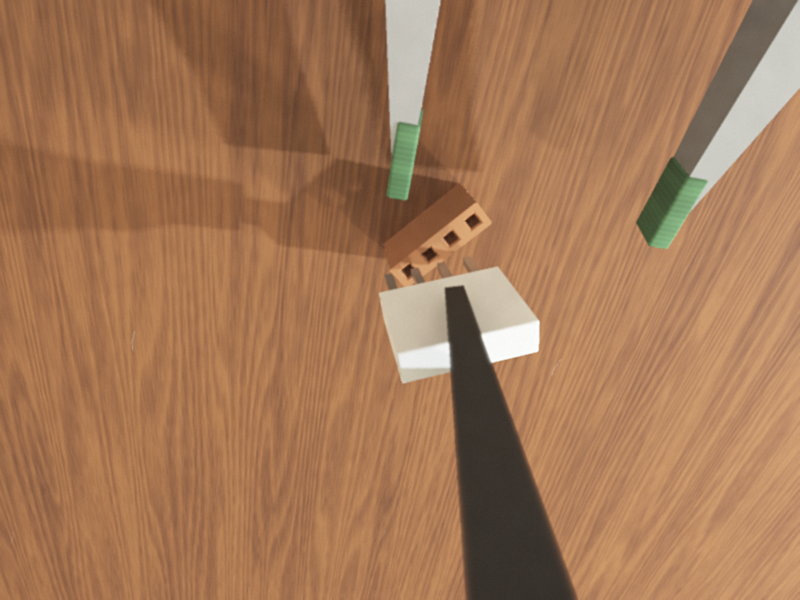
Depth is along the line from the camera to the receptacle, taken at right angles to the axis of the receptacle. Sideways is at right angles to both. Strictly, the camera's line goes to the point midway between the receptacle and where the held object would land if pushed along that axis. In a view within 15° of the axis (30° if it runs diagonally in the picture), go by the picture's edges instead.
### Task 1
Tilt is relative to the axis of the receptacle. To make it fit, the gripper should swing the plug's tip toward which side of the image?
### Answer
Right
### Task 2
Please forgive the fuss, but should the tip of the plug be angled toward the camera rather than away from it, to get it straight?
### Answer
No
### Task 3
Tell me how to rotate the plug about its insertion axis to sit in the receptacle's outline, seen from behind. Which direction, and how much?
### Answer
Counterclockwise, 30 degrees
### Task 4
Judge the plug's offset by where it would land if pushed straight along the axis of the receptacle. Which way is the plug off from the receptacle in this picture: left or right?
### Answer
left
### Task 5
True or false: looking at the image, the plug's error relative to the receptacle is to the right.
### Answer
False
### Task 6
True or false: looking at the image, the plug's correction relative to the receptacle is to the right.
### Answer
True
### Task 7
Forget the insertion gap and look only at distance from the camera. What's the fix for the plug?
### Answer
Move it toward the camera.
